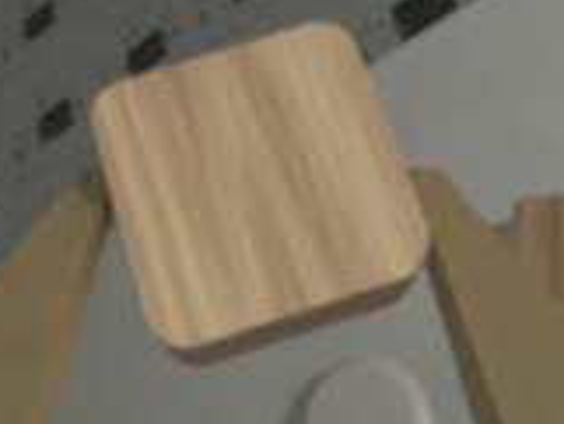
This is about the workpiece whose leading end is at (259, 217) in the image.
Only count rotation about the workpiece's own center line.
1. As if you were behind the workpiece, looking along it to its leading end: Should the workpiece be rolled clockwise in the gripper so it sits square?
Yes
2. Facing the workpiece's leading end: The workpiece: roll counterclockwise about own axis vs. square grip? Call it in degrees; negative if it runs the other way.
-18
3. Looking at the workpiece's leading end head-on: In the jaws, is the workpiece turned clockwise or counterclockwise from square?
Clockwise
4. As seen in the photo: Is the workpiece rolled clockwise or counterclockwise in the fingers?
Counterclockwise
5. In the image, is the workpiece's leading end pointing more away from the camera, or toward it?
Away
